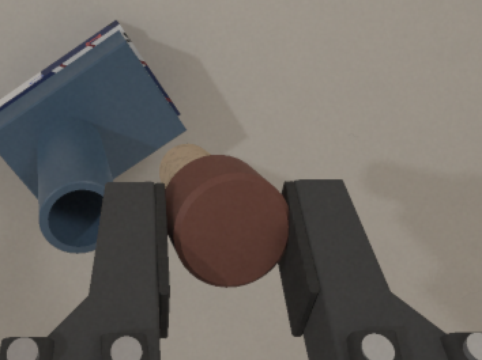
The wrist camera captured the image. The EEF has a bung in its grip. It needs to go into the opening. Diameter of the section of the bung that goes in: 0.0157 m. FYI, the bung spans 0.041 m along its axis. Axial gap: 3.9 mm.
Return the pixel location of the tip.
(186, 170)
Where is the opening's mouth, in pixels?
(80, 218)
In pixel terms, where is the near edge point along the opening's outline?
(70, 191)
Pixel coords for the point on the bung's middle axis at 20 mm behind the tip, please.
(206, 196)
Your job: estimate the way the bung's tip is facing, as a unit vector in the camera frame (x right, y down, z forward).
[-0.13, -0.18, 0.98]
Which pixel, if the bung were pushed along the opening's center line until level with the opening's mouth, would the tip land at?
(182, 163)
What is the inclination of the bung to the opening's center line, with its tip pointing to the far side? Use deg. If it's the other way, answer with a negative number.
+9
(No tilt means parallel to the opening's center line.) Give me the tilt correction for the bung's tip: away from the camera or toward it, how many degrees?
Toward the camera, 9°
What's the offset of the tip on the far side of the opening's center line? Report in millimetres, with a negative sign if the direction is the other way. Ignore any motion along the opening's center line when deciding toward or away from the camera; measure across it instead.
-5.4
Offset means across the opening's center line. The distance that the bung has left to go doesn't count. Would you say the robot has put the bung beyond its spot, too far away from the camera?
No
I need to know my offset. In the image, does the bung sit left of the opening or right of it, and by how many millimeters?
Right of it, 28.7 mm
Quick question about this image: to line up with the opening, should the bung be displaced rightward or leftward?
It should be displaced leftward.
